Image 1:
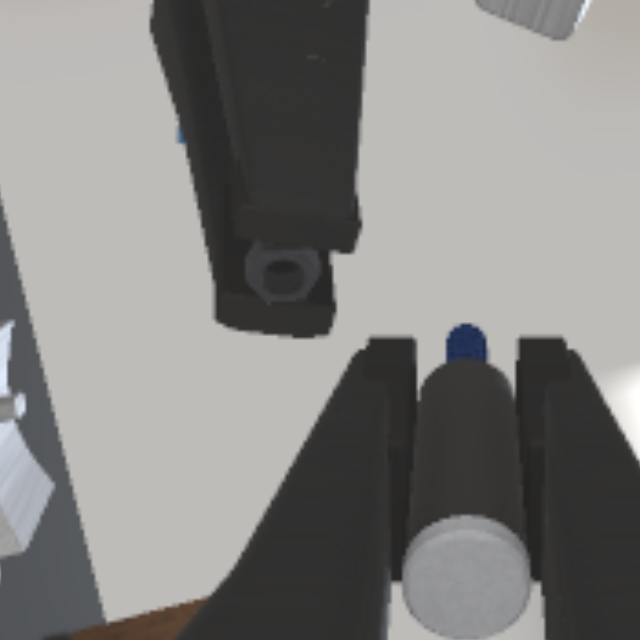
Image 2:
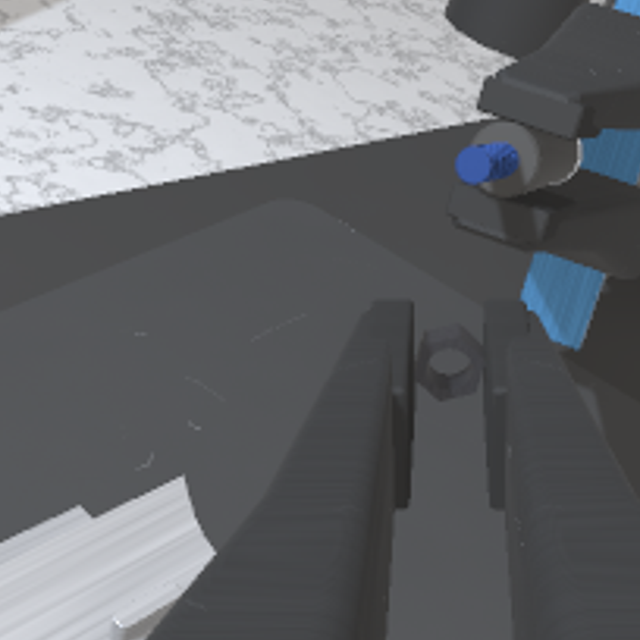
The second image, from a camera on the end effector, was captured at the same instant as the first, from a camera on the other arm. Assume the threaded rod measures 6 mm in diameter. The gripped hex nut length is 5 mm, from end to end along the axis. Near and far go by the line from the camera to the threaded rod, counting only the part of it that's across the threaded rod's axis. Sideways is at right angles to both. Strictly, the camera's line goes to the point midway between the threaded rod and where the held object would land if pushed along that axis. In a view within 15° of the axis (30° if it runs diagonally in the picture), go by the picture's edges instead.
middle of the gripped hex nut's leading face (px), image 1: (283, 278)
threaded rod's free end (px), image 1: (466, 341)
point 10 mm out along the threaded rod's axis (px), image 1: (466, 315)
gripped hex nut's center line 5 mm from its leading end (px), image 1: (281, 256)
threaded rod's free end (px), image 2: (473, 165)
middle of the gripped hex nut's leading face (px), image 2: (449, 354)
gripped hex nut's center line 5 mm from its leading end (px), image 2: (449, 369)
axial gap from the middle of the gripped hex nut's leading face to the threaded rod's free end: 7.9 mm
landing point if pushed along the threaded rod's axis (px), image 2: (463, 344)
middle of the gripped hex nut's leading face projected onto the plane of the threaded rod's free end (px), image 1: (275, 297)

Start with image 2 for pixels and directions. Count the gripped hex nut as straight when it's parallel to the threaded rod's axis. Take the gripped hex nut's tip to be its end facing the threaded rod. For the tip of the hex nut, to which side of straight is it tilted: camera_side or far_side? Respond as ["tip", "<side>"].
["tip", "far_side"]

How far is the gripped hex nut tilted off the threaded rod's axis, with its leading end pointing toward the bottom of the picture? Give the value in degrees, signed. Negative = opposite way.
-19

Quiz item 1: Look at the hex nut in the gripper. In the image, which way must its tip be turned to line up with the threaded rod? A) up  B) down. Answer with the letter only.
B

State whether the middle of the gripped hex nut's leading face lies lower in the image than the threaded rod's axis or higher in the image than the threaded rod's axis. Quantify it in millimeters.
lower, 24.5 mm

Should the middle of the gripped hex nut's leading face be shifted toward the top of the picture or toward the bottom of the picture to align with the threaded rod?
up

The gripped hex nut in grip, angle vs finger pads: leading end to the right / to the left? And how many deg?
0°

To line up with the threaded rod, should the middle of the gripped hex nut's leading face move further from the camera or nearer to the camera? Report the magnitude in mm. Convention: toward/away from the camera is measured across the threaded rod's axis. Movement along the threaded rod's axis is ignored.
nearer, 13.7 mm
